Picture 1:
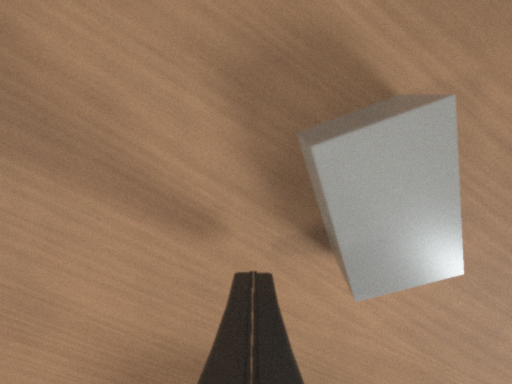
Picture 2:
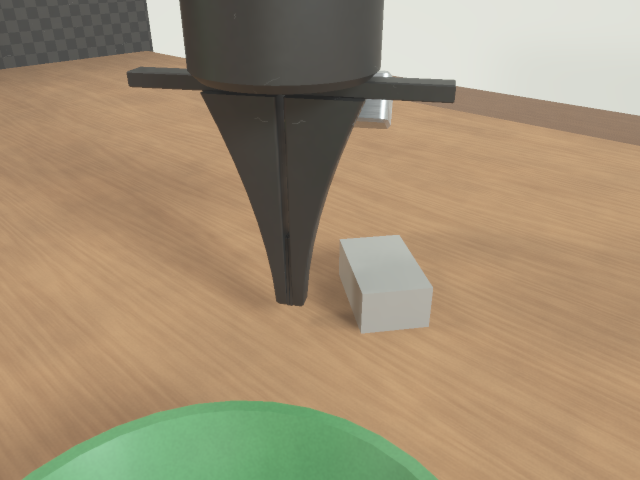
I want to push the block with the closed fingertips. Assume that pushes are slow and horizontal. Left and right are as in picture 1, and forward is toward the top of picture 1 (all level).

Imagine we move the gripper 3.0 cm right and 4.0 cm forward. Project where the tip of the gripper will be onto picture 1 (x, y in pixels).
[359, 165]

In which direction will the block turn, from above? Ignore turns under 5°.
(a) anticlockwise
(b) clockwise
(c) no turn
b

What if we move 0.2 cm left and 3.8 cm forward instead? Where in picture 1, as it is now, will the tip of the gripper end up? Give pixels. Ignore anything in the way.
[246, 174]
